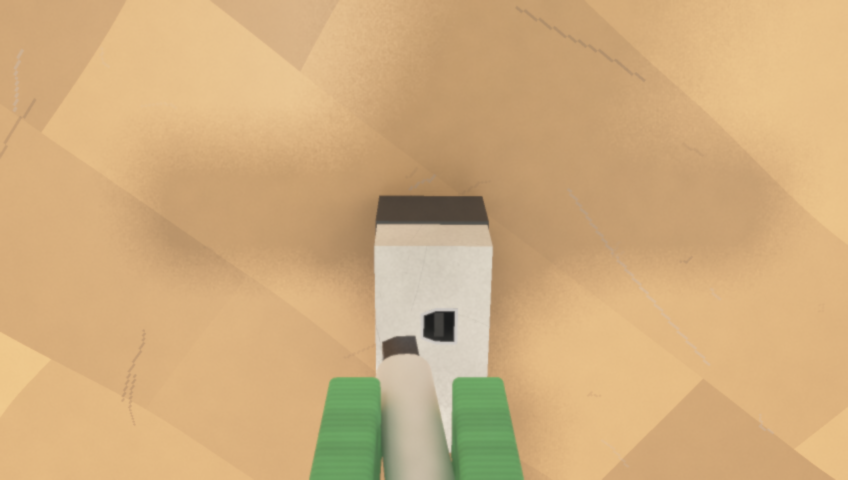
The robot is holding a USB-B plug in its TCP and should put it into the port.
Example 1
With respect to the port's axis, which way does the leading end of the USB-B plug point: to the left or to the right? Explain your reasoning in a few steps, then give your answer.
Leading end at (398, 351)
30 mm back along its center line: (411, 435)
If it were straight, that would be at (395, 430)
The difference has a component of 16.4 px to the right
At about 5.42 px/mm, that's 16.4 / 5.42 = 3.0 mm
Its rear end leans asin(3.0 / 30) = 6° that way, so its leading end points to the left
Answer: Left
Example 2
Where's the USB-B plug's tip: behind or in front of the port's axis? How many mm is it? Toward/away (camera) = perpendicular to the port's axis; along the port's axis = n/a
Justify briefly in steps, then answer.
Leading end at (398, 351), port at (439, 326)
Gap along the axis ≈ 16.1 mm
Pushed straight in, it lands at (400, 318)
Its miss has a component of 8.0 px toward the viewer
Scale that way ≈ 3.77 px/mm
Offset = 8.0 / 3.77 = 2.1 mm
Answer: In front, 2.1 mm
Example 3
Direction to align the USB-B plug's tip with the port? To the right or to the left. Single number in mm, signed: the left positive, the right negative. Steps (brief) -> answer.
Leading end at (398, 351), port at (439, 326)
Gap along the axis ≈ 16.1 mm
Pushed straight in, it lands at (400, 318)
Its miss has a component of 38.8 px to the left
Scale that way ≈ 4.19 px/mm
Offset = 38.8 / 4.19 = 9.3 mm
Answer: -9.3
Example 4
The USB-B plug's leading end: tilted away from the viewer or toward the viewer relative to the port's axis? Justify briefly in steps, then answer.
Leading end at (398, 351)
30 mm back along its center line: (411, 435)
If it were straight, that would be at (395, 430)
The difference has a component of 6.2 px away from the viewer
At about 4.61 px/mm, that's 6.2 / 4.61 = 1.3 mm
Its rear end leans asin(1.3 / 30) = 2° that way, so its leading end points toward the viewer
Answer: Toward
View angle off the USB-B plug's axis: 31°
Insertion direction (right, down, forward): [-0.01, -0.35, 0.94]
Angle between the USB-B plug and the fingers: 7°
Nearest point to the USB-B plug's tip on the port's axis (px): (440, 359)
